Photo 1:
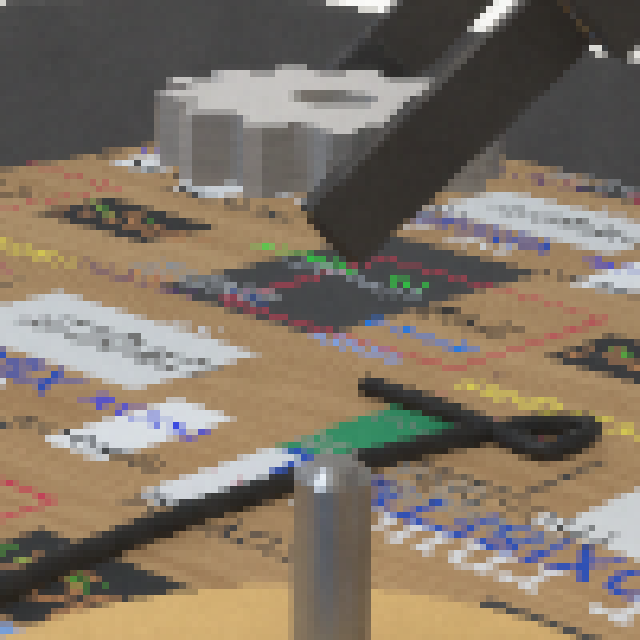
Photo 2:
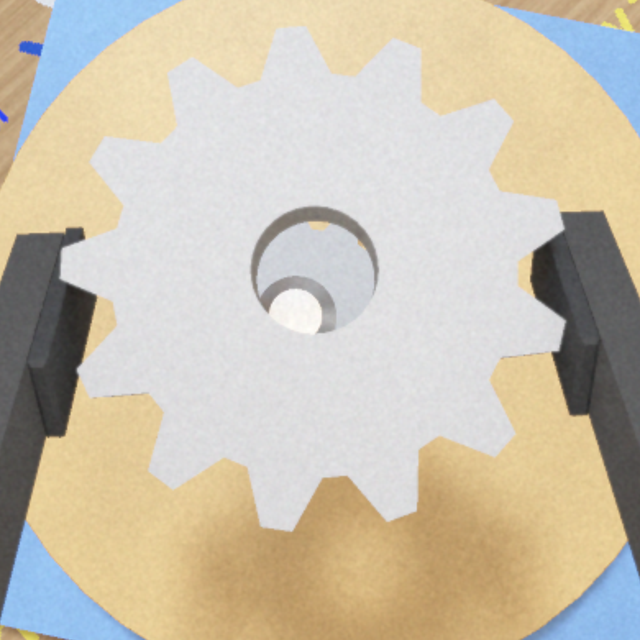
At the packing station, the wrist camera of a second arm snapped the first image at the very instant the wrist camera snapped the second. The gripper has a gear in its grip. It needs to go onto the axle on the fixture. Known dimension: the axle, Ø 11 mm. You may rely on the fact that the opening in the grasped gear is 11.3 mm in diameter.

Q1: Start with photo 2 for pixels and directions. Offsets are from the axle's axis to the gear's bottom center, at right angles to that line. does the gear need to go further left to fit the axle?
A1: yes
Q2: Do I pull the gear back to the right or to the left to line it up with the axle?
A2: left
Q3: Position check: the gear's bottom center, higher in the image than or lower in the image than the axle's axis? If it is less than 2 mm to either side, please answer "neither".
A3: neither
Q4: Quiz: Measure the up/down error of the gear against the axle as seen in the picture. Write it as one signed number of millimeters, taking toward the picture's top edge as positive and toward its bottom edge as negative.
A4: +0.7 mm
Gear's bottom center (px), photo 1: (332, 165)
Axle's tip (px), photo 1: (334, 462)
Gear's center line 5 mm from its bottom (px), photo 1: (333, 127)
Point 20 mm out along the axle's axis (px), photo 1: (336, 322)
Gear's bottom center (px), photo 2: (315, 279)
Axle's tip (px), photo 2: (295, 315)
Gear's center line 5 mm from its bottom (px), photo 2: (315, 273)
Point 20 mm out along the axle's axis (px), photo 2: (290, 303)
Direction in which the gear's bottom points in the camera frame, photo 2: [0.00, 0.16, 0.99]
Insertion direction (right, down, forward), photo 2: [0.00, 0.16, 0.99]
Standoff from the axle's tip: 40.3 mm
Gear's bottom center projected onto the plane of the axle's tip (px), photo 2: (319, 310)
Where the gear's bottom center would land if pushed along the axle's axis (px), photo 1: (327, 453)
